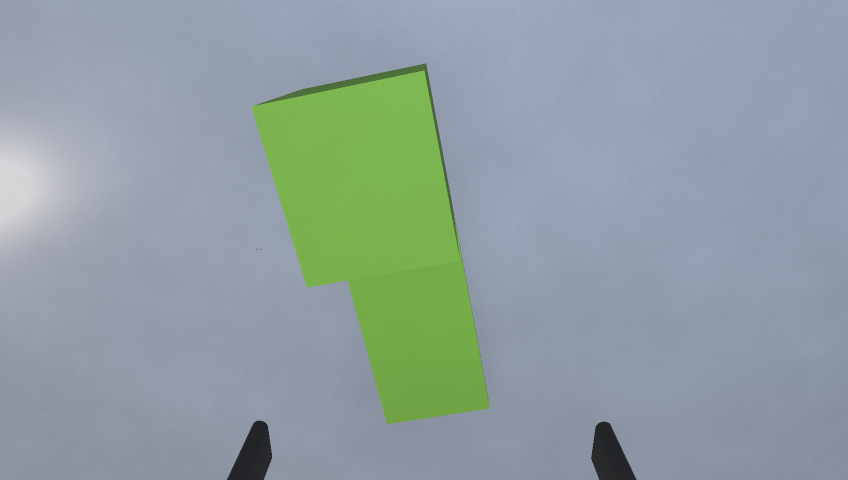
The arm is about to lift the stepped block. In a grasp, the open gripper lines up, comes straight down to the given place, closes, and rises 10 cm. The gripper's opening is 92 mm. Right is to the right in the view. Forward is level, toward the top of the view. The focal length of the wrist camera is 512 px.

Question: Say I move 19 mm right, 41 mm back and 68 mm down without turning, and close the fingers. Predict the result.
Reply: It slips out as the fingers close.

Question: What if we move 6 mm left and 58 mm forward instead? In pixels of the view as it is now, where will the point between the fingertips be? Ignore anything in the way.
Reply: (406, 251)

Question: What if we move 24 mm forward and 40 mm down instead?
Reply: (431, 299)
